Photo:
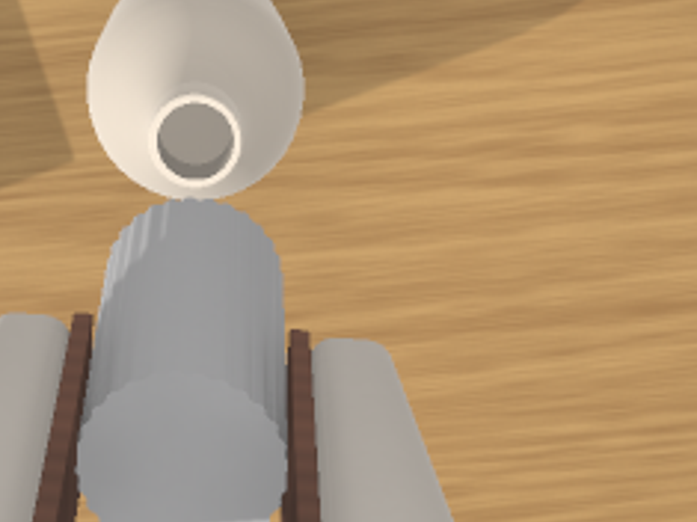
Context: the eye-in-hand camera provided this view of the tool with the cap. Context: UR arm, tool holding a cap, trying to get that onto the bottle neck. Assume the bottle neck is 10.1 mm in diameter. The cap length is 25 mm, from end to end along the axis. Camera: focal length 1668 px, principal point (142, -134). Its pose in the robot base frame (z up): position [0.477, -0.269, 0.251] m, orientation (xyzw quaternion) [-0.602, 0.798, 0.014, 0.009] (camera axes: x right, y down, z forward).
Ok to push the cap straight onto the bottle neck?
No. Swing the cap's back end 14.6 degrees up in the image, pivoting on its leading end. Shift the cap 3.4 mm up in the image. Then push it straight on.
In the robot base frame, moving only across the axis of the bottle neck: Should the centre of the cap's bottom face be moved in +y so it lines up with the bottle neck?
No
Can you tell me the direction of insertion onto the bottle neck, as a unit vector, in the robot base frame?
[0.00, 0.00, -1.00]
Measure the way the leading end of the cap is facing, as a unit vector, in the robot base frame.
[0.23, -0.10, -0.97]
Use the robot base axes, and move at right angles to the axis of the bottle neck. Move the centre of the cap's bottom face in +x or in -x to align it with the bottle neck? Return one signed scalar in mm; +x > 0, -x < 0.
+3.2
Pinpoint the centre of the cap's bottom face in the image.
(194, 277)
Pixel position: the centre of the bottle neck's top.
(195, 141)
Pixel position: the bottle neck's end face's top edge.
(195, 94)
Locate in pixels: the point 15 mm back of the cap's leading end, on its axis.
(187, 381)
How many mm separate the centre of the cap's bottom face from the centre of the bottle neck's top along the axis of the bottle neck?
Can't tell exactly when looking along the axis: about 31 to 50 mm. A side view would help.
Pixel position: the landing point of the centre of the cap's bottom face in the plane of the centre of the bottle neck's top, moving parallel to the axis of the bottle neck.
(194, 172)
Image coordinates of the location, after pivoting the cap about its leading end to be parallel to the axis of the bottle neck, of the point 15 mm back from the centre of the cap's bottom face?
(194, 331)
